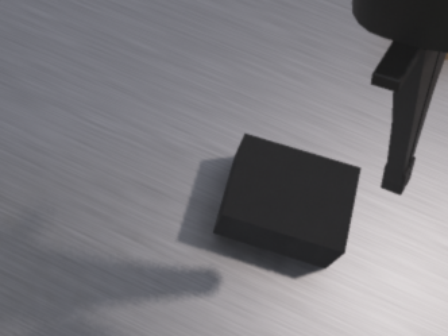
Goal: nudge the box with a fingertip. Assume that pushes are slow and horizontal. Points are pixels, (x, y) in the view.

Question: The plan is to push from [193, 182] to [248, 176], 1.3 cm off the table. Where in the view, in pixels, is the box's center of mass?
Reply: [285, 201]

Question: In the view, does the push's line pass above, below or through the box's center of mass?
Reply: Above it

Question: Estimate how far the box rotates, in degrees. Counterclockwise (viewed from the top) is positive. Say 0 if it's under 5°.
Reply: -15
